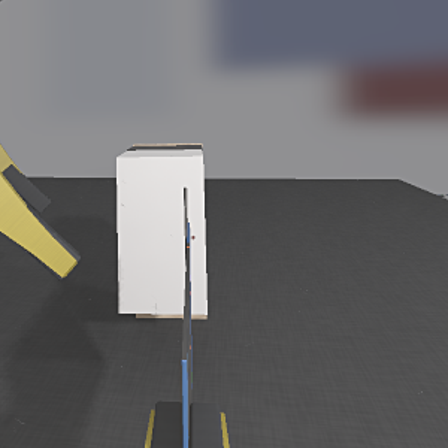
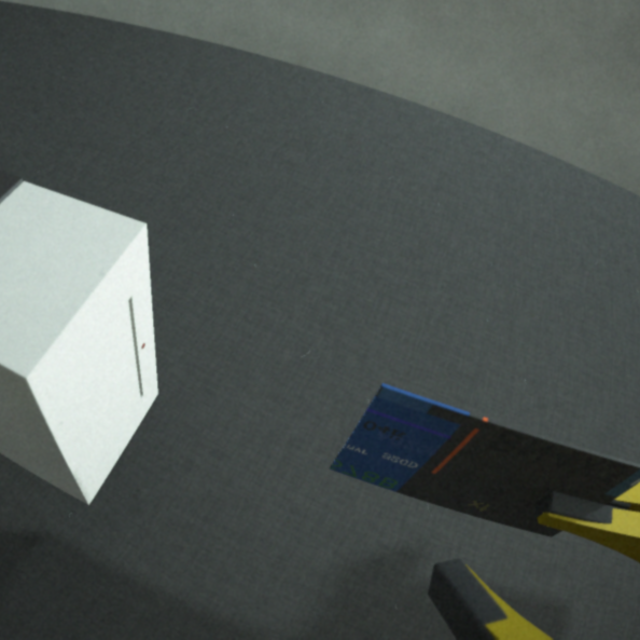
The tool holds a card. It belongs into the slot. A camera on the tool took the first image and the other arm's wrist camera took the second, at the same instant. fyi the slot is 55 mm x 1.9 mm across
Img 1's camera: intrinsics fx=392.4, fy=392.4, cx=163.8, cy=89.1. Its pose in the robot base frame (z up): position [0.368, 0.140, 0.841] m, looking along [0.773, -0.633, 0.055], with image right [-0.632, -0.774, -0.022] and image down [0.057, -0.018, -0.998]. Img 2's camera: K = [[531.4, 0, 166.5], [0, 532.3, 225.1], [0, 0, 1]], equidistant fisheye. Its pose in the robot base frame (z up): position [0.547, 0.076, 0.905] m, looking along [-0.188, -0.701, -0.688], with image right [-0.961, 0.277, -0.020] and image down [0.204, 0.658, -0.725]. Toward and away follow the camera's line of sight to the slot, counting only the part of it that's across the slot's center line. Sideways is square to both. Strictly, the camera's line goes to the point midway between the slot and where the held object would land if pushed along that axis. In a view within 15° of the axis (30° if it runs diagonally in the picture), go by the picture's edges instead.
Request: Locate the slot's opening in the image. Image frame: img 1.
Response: (186, 237)

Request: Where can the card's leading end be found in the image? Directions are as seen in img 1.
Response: (189, 292)

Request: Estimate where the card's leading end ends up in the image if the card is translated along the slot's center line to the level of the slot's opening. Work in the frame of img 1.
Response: (190, 237)

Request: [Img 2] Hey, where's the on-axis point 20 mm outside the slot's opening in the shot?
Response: (197, 380)

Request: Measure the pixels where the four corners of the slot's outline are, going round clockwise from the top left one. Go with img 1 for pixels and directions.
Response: (183, 188), (187, 188), (189, 286), (186, 286)

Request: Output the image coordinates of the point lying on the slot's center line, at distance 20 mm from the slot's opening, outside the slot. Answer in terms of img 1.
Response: (185, 249)

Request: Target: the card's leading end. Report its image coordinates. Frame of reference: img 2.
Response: (352, 432)

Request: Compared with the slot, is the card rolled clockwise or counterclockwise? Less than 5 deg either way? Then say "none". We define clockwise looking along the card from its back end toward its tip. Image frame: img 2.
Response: none

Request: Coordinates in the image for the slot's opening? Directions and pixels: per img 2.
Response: (136, 354)

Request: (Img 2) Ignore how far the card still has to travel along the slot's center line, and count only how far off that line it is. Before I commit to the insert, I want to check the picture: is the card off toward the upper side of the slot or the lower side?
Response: It's off toward the upper side in the picture.

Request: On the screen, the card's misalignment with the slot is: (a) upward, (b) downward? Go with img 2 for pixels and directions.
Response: (a) upward

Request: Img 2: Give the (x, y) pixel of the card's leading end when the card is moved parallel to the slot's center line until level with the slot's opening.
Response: (140, 349)
